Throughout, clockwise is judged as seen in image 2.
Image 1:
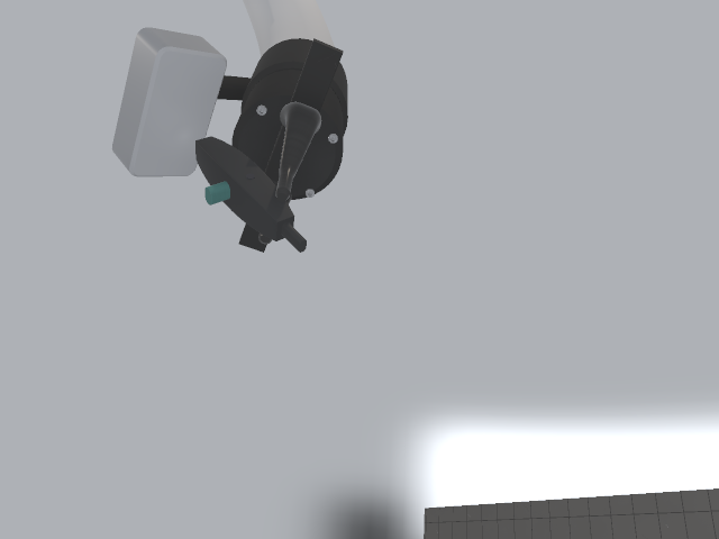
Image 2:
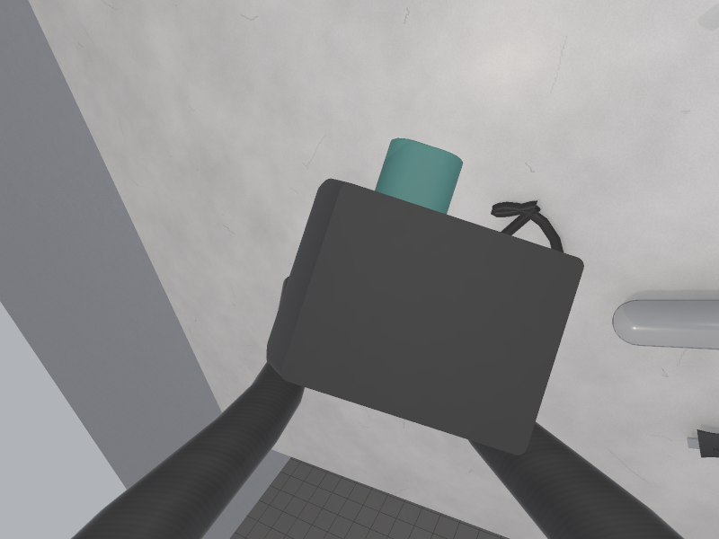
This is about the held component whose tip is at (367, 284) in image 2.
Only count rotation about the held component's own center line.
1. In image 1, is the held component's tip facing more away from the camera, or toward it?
Toward

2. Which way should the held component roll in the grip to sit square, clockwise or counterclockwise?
Counterclockwise

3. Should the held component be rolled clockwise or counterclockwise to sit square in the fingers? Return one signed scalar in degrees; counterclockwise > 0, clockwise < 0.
18
